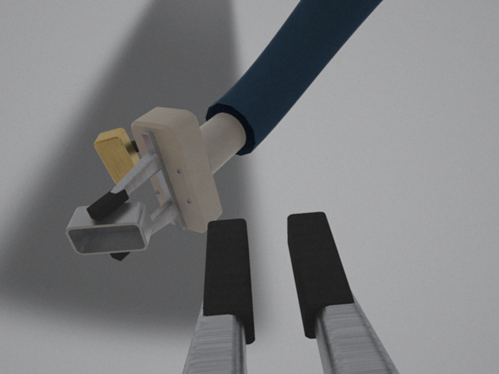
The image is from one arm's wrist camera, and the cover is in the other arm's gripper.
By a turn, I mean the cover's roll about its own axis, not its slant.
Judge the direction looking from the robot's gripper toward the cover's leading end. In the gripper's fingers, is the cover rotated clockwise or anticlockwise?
anticlockwise
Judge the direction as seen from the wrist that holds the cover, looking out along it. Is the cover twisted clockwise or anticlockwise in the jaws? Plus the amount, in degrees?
anticlockwise, 6°
